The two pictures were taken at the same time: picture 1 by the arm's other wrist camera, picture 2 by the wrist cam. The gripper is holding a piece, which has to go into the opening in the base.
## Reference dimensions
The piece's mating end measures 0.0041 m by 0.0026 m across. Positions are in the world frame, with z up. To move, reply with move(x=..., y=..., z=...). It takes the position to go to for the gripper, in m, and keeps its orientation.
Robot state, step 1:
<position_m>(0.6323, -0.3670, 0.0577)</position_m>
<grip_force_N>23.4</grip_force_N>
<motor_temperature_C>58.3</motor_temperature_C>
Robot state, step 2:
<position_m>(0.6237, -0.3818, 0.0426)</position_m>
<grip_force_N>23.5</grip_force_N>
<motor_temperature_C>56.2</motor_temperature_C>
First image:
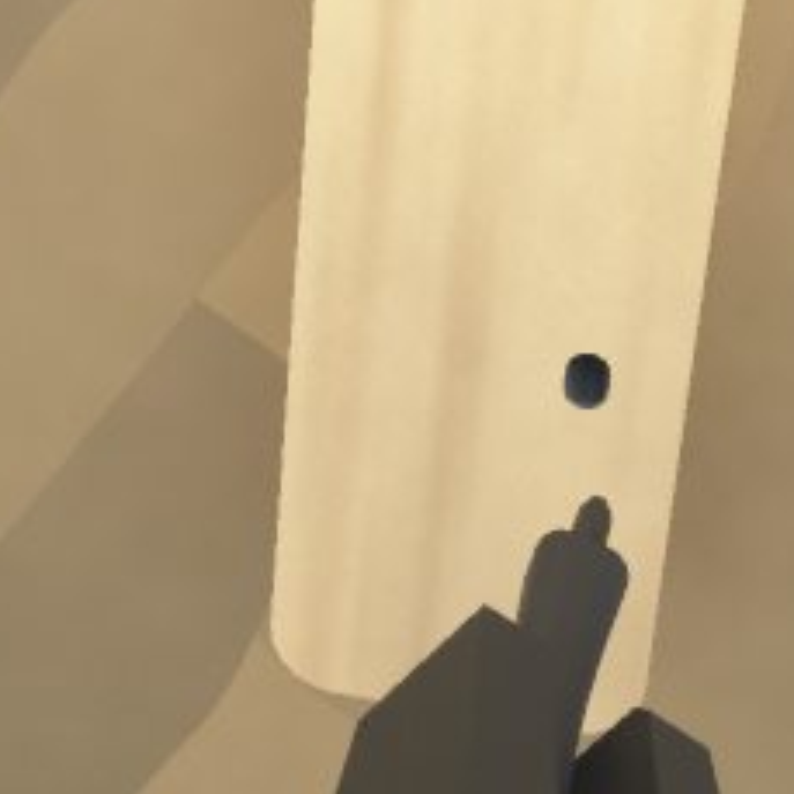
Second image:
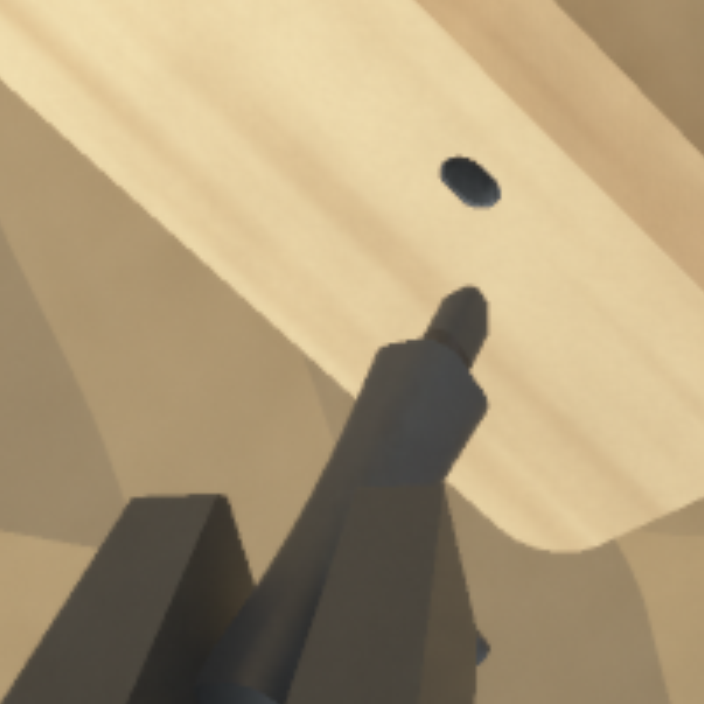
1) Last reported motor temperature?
56.2 C
